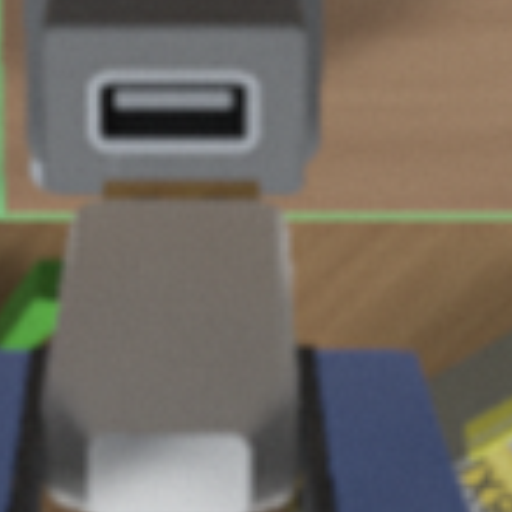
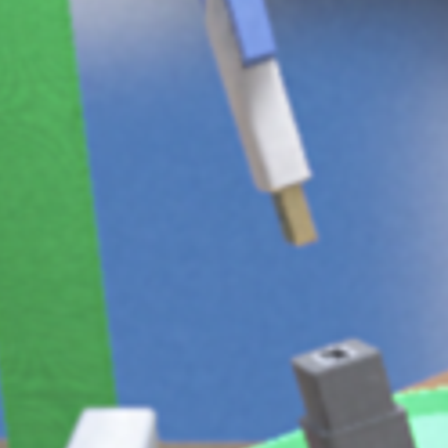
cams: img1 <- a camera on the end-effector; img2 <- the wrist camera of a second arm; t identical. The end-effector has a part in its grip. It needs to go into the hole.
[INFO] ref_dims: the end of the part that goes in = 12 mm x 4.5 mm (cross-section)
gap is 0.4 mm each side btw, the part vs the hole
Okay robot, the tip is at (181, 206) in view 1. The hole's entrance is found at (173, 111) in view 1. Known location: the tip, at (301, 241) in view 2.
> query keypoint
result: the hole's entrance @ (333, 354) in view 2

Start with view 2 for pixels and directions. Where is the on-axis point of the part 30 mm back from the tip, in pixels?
(256, 97)
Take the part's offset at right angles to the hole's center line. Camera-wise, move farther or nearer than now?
Nearer
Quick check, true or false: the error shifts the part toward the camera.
False
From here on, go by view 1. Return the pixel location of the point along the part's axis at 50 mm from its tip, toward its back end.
(169, 460)
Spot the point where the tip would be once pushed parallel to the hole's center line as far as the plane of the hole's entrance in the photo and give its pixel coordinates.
(181, 114)
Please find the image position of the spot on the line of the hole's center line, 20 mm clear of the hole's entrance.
(173, 186)
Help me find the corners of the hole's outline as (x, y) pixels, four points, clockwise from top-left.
(98, 82), (249, 82), (248, 141), (98, 141)
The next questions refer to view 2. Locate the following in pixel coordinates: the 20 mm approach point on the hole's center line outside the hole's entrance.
(306, 262)
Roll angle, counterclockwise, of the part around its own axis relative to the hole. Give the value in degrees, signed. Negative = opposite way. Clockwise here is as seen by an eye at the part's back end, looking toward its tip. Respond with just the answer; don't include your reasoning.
0
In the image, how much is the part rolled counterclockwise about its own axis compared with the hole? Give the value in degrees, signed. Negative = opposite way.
0
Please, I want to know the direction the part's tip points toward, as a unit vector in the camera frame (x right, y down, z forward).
[0.29, 0.92, 0.27]
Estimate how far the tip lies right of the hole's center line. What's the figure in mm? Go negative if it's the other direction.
0.1
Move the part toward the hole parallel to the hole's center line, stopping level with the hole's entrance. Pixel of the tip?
(334, 354)
